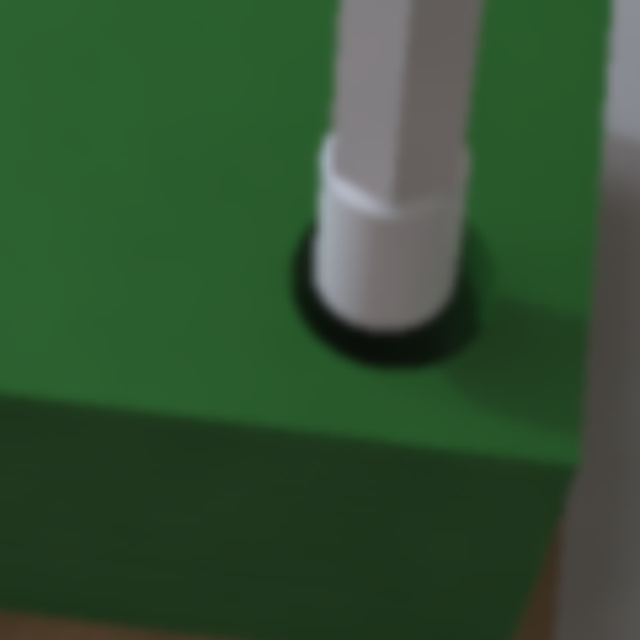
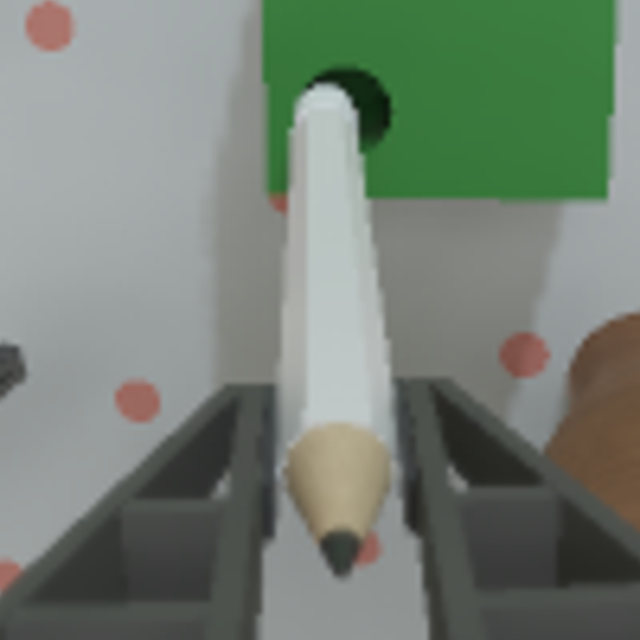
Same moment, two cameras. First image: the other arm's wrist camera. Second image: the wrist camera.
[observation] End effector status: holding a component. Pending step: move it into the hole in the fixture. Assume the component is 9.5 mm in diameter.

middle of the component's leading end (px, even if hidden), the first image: (384, 281)
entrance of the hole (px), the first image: (393, 280)
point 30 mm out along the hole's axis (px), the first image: (442, 29)
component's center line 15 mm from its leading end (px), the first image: (397, 143)
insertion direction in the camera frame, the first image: [0.01, 0.42, 0.91]
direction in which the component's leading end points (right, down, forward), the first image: [0.04, 0.50, 0.86]
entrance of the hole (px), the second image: (345, 112)
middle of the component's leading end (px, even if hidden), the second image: (323, 114)
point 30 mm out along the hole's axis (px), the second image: (330, 164)
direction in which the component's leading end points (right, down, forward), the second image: [0.04, -0.38, 0.92]
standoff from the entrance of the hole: 5 mm
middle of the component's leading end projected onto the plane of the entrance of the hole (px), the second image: (326, 107)
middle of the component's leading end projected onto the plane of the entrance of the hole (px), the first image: (378, 315)
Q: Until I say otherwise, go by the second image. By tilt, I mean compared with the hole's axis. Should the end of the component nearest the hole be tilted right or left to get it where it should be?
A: right
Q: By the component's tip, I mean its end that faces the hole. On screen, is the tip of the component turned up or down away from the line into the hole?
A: down
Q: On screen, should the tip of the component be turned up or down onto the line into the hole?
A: up
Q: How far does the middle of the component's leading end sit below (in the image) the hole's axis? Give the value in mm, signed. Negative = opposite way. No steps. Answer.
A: -1
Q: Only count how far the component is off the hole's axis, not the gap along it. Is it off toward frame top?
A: Yes
